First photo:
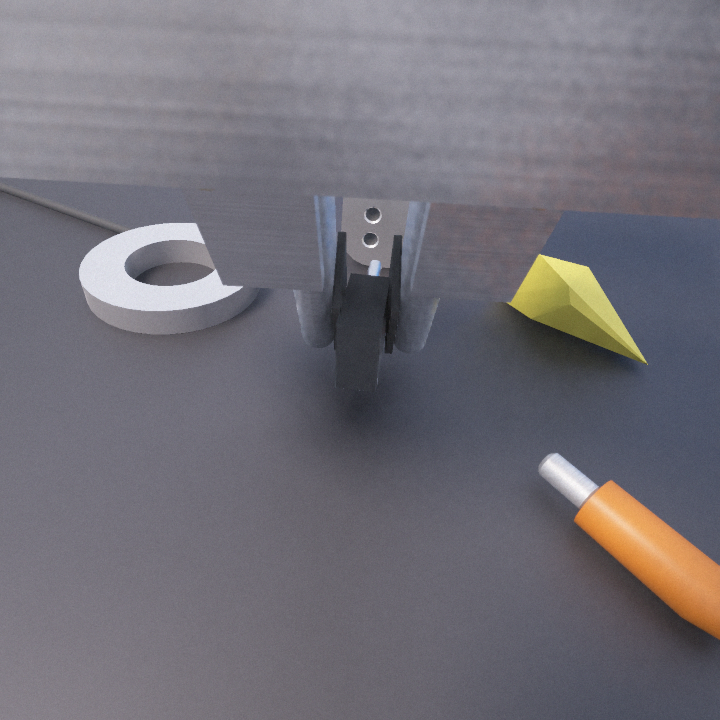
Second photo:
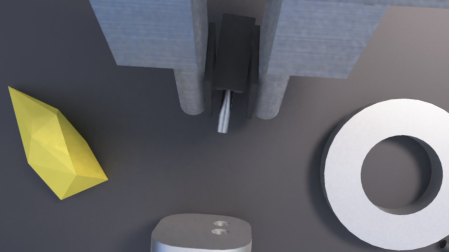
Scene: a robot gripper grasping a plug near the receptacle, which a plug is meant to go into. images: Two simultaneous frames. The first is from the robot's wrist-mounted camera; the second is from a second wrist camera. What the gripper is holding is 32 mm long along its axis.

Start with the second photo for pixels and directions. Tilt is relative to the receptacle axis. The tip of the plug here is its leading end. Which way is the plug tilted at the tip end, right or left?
Left
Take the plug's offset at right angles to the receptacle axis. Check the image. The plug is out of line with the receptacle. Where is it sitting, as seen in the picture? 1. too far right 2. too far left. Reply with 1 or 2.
2
